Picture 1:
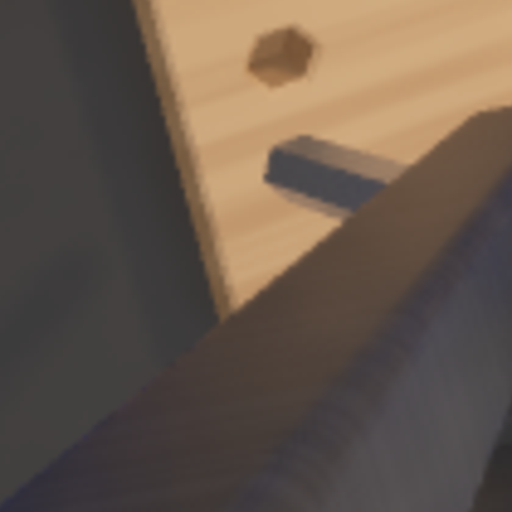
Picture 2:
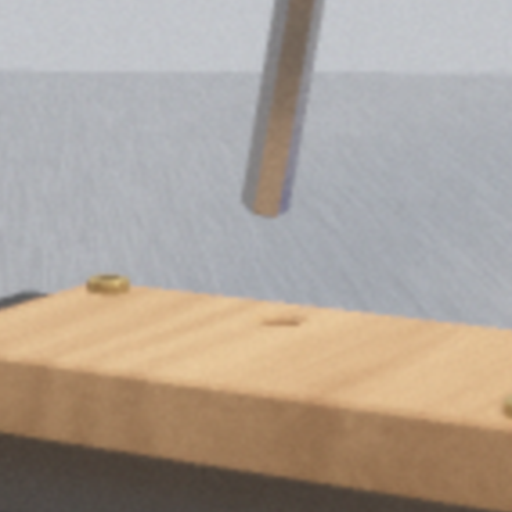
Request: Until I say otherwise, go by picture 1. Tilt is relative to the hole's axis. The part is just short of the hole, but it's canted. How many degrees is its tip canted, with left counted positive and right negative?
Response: +7°
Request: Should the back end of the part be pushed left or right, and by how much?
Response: Left, 7°
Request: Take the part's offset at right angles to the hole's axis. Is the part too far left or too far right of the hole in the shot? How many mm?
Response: Left, 4 mm
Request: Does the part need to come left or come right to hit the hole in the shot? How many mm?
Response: Right, 4 mm
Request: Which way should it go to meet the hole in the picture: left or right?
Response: Right
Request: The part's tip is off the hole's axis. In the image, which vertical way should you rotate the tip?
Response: Up
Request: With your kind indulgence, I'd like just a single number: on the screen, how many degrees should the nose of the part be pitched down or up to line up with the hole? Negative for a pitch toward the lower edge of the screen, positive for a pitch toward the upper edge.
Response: +15°
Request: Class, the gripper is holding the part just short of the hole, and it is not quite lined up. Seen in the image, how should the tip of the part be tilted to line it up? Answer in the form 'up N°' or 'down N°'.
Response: up 15°
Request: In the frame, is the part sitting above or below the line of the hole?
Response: Below
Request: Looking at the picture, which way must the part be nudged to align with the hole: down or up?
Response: Up
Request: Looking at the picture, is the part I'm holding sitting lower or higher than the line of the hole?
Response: lower
